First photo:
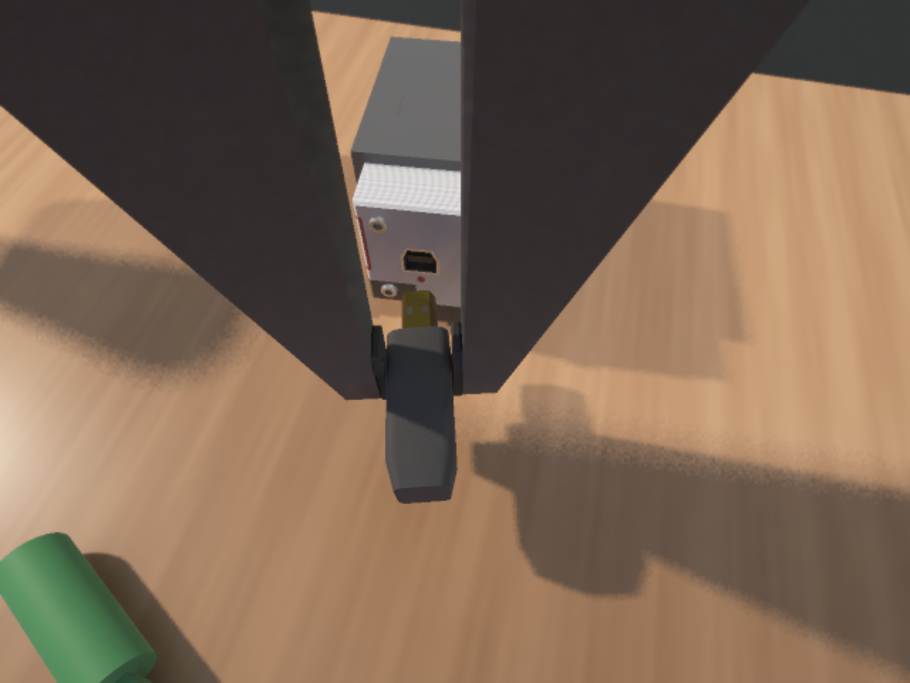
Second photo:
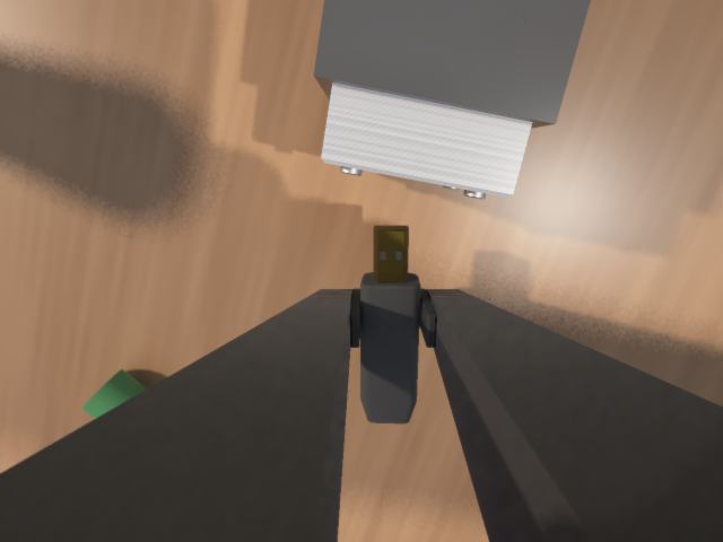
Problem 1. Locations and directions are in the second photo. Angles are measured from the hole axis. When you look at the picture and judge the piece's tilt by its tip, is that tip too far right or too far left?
The tip is too far left.

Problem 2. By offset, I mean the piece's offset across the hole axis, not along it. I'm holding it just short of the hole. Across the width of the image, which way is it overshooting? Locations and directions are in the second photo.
To the right.
